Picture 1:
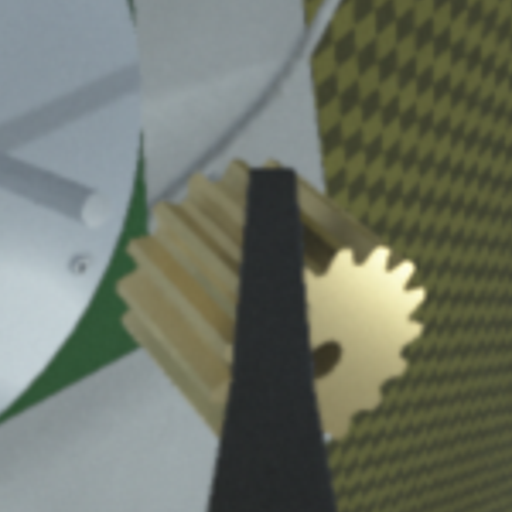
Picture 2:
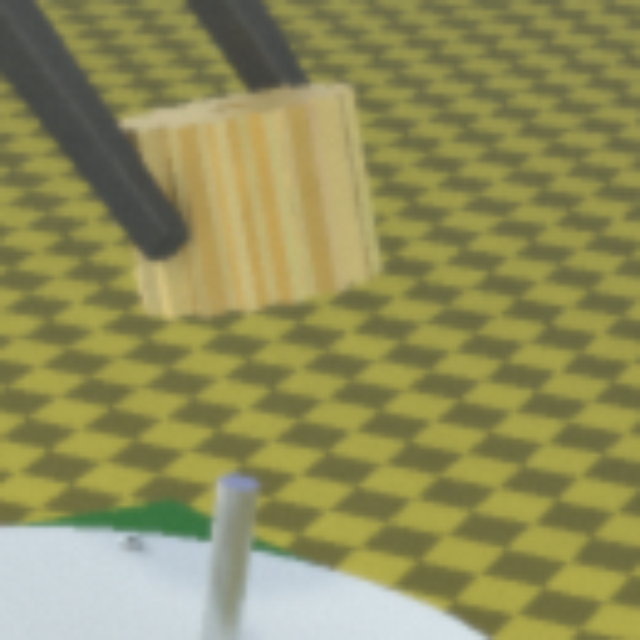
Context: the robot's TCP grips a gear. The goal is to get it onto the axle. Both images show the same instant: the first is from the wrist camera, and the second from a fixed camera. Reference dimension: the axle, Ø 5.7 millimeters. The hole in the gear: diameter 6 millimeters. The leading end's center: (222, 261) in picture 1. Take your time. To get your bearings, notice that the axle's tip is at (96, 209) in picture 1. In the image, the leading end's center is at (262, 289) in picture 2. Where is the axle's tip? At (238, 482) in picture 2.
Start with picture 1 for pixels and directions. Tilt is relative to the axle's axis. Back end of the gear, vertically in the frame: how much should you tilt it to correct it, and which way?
16.0°, up
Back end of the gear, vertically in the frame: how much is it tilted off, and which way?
16.0°, down
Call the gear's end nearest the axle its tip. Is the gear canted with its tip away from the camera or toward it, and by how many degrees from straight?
Tip away from the camera, 6.8°
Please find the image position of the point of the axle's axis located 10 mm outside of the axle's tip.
(140, 227)
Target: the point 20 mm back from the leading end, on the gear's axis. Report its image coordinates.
(305, 343)
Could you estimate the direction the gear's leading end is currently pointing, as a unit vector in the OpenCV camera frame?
[-0.54, -0.48, 0.69]
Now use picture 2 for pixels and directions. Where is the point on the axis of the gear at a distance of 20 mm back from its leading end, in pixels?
(235, 135)
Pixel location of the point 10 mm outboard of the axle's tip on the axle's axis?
(247, 411)
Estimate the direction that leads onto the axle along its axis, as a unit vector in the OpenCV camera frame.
[-0.14, 0.91, 0.40]
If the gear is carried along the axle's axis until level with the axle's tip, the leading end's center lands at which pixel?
(238, 482)
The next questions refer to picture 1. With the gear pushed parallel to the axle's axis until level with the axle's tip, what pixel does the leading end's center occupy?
(97, 209)
